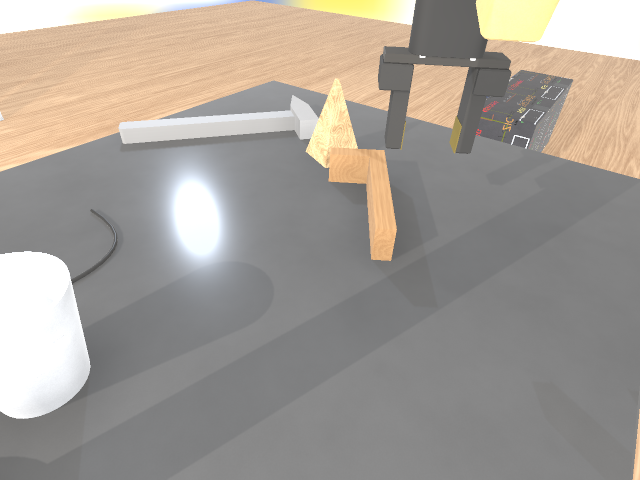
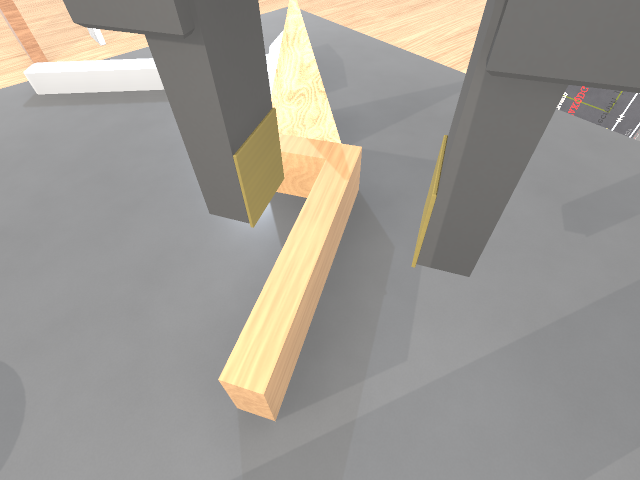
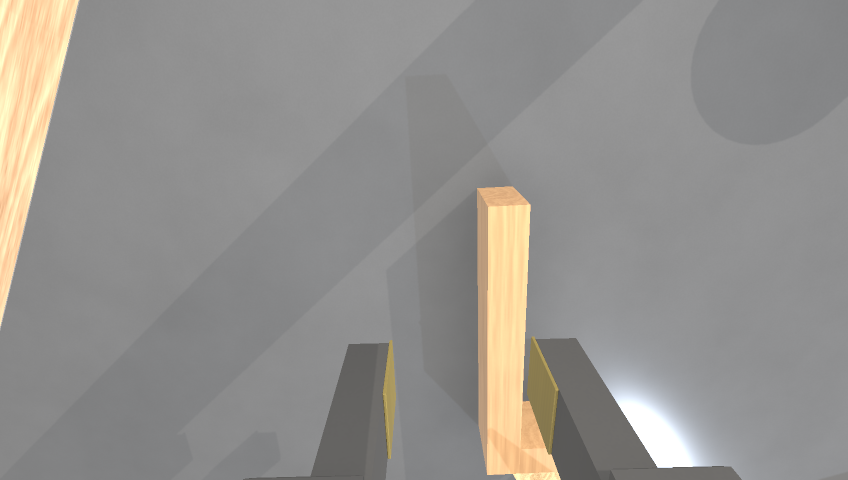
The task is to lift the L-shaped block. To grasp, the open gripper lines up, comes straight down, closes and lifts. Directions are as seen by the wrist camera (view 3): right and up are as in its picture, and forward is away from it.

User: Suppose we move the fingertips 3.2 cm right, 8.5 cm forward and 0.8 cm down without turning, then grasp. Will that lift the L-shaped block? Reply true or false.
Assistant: true

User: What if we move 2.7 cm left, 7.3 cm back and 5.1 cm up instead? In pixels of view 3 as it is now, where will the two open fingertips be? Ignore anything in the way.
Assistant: (126, 140) and (467, 130)
